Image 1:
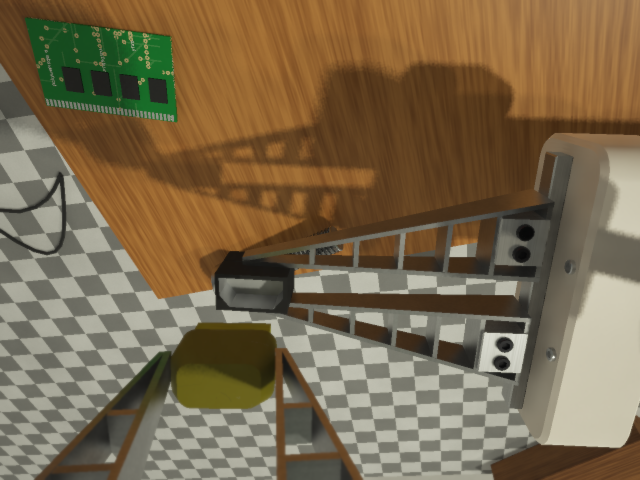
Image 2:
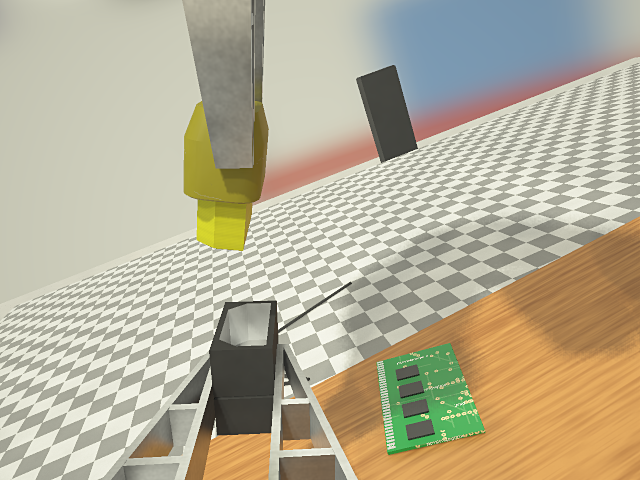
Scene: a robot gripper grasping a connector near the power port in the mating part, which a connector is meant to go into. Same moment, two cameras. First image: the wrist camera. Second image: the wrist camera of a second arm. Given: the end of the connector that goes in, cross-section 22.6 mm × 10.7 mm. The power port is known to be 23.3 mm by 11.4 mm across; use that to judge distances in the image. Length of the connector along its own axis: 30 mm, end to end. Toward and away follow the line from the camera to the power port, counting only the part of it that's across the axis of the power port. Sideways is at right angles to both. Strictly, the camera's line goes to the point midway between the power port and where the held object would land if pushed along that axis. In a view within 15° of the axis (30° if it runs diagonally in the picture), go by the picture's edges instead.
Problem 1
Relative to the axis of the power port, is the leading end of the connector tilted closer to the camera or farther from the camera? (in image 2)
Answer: farther

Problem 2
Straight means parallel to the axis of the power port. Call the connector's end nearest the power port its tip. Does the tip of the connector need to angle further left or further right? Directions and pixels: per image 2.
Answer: Further right

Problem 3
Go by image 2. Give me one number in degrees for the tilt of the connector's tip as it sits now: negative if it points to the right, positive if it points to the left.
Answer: +7°

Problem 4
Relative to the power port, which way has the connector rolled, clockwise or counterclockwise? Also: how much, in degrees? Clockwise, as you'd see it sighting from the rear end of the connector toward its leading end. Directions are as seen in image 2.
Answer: 0°
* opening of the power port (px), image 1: [251, 294]
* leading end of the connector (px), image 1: [235, 338]
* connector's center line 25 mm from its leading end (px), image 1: [222, 377]
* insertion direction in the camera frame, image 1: [0.06, -0.33, 0.94]
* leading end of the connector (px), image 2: [225, 230]
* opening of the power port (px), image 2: [246, 322]
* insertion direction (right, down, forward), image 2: [0.02, 0.95, 0.30]
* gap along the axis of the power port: 24.7 mm
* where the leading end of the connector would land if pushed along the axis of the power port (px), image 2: [232, 323]
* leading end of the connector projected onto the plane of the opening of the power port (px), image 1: [250, 302]
